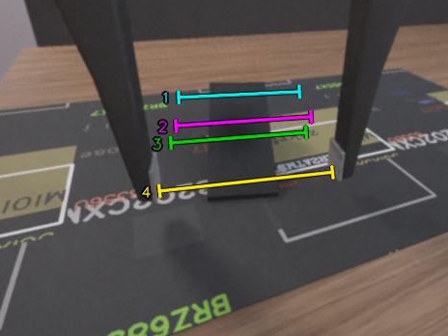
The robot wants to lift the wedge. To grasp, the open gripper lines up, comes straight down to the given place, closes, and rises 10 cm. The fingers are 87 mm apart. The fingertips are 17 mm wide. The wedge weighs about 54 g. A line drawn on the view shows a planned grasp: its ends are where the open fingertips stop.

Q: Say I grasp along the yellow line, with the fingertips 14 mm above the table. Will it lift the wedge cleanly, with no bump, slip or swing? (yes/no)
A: no
